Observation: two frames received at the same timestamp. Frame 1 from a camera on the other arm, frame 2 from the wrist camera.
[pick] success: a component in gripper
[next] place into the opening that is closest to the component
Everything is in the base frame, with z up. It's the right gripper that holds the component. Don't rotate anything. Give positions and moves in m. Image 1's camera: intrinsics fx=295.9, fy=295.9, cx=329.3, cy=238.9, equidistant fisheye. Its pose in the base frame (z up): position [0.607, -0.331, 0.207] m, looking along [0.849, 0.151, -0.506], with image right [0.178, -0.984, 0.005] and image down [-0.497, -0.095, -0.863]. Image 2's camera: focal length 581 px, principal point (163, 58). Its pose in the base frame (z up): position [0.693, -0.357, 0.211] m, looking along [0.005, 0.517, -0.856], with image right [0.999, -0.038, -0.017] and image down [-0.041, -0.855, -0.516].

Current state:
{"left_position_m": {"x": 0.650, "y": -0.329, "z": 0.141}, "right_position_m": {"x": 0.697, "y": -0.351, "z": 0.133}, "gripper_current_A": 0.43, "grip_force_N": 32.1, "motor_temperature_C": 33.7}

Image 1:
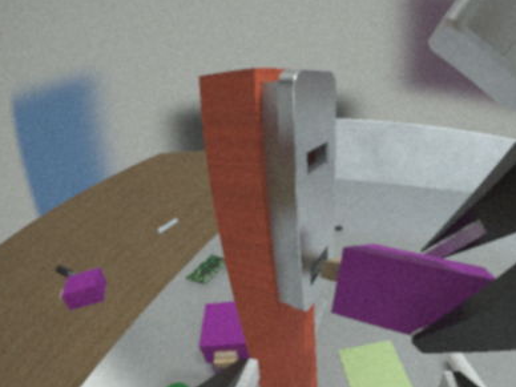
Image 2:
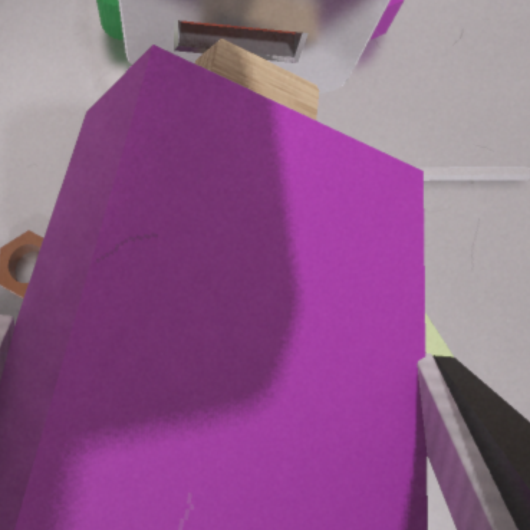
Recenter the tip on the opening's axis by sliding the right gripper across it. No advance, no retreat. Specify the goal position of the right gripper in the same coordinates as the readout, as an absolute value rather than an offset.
{"x": 0.693, "y": -0.350, "z": 0.136}
